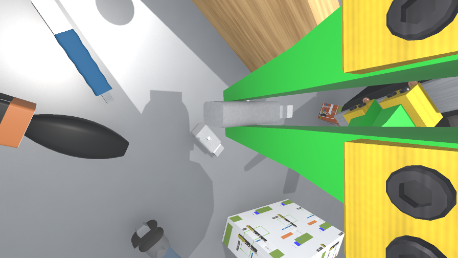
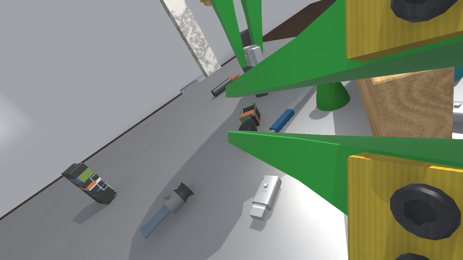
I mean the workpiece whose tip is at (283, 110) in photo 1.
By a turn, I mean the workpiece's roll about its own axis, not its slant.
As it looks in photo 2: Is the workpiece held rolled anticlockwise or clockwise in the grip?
anticlockwise

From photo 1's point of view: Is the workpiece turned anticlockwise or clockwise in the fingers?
clockwise

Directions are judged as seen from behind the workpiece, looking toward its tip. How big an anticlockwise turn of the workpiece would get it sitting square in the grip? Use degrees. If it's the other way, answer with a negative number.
5
